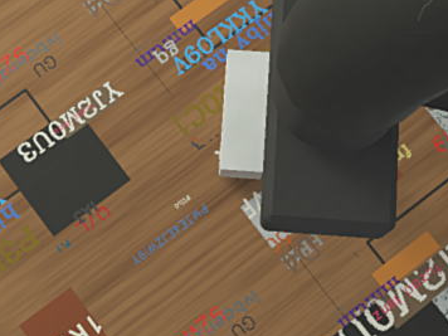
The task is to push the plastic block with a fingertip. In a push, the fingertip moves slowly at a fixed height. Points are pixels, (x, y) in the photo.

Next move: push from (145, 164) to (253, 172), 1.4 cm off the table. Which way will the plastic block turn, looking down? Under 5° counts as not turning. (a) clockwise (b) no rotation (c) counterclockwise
c

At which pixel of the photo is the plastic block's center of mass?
(244, 114)

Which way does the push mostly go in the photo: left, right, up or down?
right
